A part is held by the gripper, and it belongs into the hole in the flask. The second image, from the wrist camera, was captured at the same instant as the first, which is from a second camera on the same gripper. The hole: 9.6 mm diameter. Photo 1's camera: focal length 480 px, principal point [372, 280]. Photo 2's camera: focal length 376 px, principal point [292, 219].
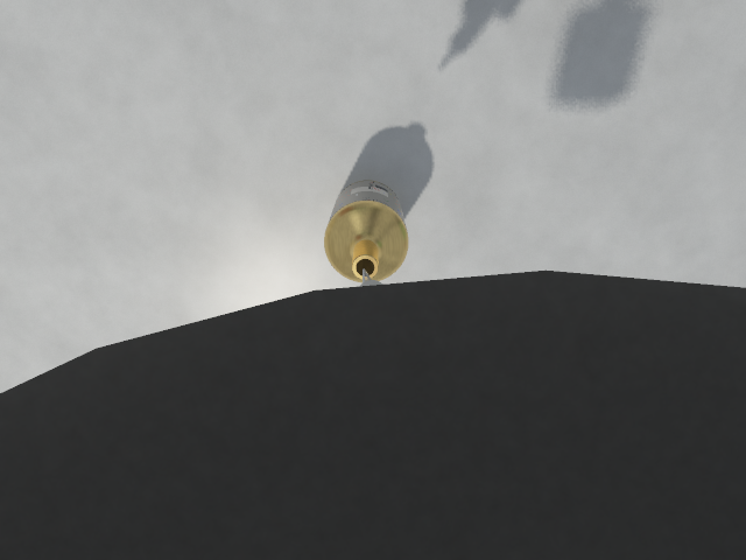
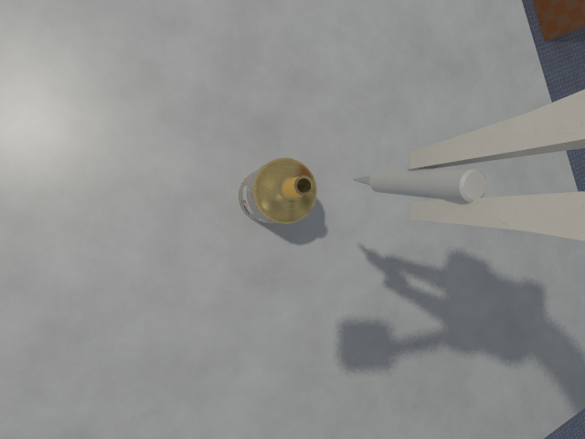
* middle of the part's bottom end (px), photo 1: [363, 270]
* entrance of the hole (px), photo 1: [365, 267]
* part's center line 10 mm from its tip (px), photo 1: [366, 278]
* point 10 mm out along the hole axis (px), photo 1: [364, 274]
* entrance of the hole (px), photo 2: [304, 185]
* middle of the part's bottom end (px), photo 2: [354, 179]
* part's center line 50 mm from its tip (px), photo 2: [407, 182]
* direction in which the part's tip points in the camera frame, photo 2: [-0.30, -0.12, 0.95]
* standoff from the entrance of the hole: 44.6 mm
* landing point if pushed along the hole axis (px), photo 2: [324, 186]
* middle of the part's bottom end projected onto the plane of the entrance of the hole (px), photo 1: [365, 240]
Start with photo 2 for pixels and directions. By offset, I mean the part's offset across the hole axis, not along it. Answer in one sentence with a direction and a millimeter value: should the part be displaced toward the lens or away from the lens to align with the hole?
It should be displaced 14.0 mm toward the lens.
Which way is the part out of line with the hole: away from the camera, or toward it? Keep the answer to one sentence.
It is out of line away from the camera.
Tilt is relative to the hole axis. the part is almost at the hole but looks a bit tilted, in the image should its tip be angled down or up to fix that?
its tip should be angled down.
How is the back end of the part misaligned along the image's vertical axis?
Tilted down
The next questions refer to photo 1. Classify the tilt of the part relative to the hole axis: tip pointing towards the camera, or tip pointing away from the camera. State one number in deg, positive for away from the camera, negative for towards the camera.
1
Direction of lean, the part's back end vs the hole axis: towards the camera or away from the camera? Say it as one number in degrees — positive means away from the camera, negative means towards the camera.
-1
